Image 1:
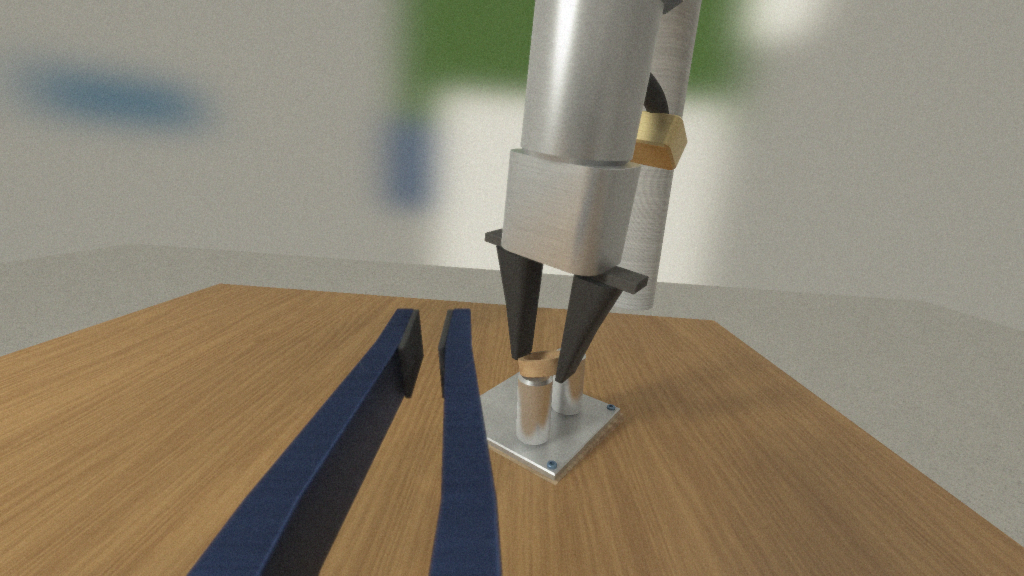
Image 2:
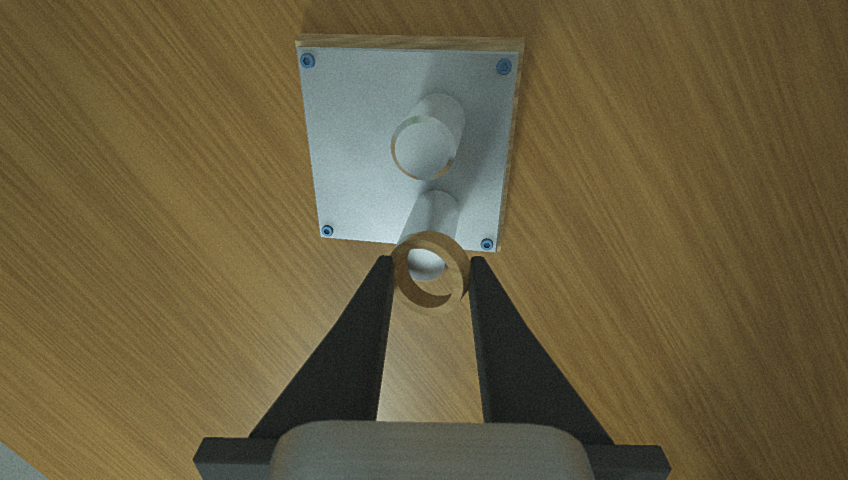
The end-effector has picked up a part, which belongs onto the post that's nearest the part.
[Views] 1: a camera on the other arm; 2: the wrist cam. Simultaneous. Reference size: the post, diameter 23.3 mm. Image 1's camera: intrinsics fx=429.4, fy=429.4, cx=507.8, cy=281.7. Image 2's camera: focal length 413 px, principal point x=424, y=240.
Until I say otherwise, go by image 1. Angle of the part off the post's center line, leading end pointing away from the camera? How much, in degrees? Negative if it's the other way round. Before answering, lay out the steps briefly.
Leading end at x=543, y=371
10 mm back along its center line: x=541, y=355
If it were straight, that would be at x=544, y=357
The difference has a component of 1.7 px away from the camera
At about 0.69 px/mm, that's 1.7 / 0.69 = 2.5 mm
Its tail end leans asin(2.5 / 10) = 14° that way, so its leading end points towards the camera
=> -14
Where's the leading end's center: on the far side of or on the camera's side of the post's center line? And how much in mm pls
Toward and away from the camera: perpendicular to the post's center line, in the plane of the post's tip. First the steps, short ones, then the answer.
Image 1: leading end at x=543, y=371, post at x=535, y=374
Image 2: leading end at x=434, y=268, post at x=421, y=260
Let g be the gap along the axis, d the offset away from image 1's camera, and s the offset to the right in image 1
s ≈ 5.1 mm
In image 1 it looks 2.6 mm out along the axis: 0.88 g + 0.48 d = 2.6
In image 2 it looks 1.2 mm out along the axis: 0.54 g - 0.57 d - 0.62 s = 1.2
Solving: g = 4.7 mm, d = -3.2 mm
=> 3.2 mm to the camera's side
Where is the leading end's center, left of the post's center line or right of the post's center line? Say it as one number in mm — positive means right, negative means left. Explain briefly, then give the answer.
Leading end at x=543, y=371, post at x=535, y=374
Gap along the axis ≈ 4.7 mm
Pushed straight on, it lands at x=543, y=377
Its miss has a component of 7.8 px right
Scale that way ≈ 1.52 px/mm
Offset = 7.8 / 1.52 = 5.1 mm
=> 5.1
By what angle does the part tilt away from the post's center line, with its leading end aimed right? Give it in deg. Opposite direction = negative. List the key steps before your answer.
Leading end at x=543, y=371
10 mm back along its center line: x=541, y=355
If it were straight, that would be at x=544, y=357
The difference has a component of 2.7 px left
At about 1.55 px/mm, that's 2.7 / 1.55 = 1.7 mm
Its tail end leans asin(1.7 / 10) = 10° that way, so its leading end points right
=> 10
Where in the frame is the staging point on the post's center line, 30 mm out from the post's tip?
x=537, y=332
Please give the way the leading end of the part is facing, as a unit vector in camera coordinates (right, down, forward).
[0.13, 0.99, 0.03]
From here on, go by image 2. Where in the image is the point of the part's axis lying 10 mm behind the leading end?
x=423, y=278
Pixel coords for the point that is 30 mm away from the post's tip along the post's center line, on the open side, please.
x=406, y=306
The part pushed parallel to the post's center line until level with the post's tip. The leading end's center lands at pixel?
x=436, y=261
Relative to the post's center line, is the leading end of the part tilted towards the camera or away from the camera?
Away
